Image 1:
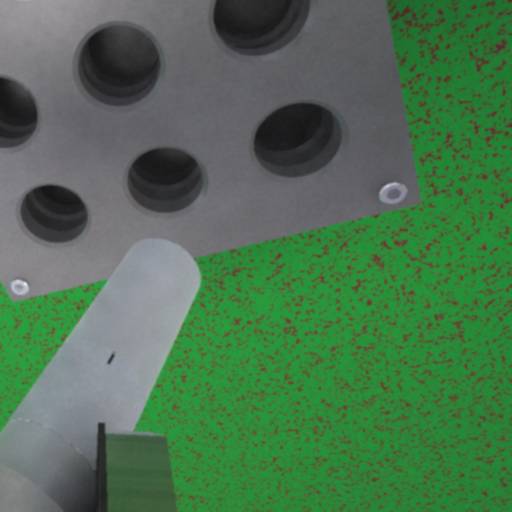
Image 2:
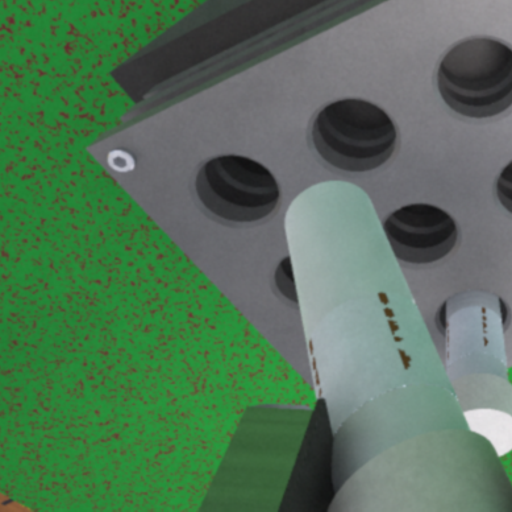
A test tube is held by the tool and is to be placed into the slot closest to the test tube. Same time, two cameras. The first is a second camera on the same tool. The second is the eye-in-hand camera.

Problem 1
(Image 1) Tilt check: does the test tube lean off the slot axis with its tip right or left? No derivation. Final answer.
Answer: Right
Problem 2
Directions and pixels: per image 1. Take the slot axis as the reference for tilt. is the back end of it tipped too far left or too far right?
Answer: left
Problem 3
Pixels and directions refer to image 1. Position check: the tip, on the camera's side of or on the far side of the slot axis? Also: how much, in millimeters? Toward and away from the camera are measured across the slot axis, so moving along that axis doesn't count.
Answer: Far side, 2.0 mm
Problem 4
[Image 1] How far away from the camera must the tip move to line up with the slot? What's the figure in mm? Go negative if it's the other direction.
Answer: -2.0
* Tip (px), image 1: [164, 267]
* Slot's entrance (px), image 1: [164, 183]
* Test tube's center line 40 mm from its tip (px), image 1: [65, 437]
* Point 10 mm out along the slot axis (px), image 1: [165, 204]
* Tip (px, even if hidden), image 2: [329, 215]
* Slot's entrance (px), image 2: [353, 139]
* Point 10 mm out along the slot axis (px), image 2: [347, 162]
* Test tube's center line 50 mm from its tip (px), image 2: [413, 487]
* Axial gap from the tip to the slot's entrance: 30.6 mm
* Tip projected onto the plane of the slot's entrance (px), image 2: [353, 130]
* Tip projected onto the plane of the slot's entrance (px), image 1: [163, 190]
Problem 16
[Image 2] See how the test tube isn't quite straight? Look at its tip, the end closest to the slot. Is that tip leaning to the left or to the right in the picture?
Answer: Left
